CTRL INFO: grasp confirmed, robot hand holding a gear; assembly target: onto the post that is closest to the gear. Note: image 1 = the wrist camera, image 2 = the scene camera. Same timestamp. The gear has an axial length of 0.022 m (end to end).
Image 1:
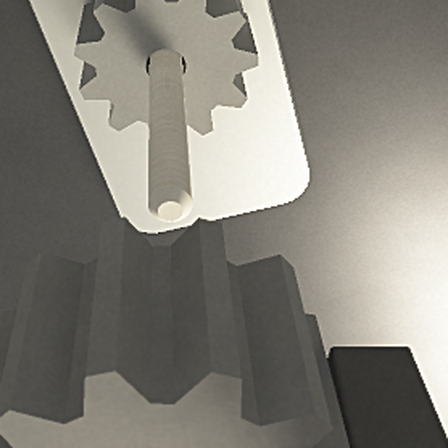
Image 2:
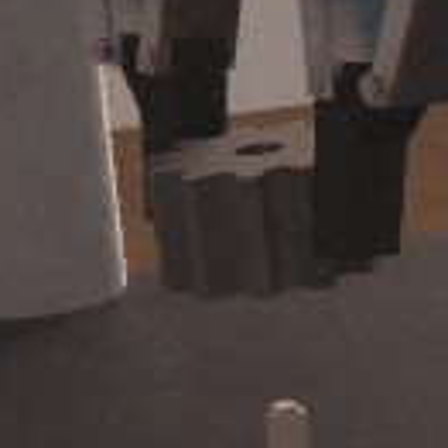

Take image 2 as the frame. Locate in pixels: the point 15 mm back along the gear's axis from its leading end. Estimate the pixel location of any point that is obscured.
[263, 186]

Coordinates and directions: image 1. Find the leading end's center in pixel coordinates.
[159, 337]

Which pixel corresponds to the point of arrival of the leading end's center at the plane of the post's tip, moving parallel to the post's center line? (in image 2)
[289, 406]

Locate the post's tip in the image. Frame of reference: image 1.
[170, 211]

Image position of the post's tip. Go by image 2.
[284, 404]

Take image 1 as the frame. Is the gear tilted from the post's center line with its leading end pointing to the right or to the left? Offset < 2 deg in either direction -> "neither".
neither

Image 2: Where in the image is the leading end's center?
[274, 268]

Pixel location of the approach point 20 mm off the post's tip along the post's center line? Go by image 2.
[271, 296]

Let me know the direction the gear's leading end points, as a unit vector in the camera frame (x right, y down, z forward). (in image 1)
[0.00, -0.46, 0.89]

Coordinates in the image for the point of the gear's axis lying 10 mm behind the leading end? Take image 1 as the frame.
[159, 404]

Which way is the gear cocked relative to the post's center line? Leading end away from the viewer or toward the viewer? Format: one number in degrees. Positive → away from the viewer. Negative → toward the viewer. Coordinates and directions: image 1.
1.4

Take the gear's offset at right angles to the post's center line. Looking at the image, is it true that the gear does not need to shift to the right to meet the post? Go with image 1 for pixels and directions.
No

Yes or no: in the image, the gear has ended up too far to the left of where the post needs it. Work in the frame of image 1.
Yes

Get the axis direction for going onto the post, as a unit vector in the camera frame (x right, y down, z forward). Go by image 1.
[0.00, -0.48, 0.88]

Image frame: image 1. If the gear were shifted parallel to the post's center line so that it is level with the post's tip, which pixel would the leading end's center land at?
[158, 210]

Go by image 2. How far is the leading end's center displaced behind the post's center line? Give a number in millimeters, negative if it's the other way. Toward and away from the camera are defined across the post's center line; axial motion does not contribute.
-1.8

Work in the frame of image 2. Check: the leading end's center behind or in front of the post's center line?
in front
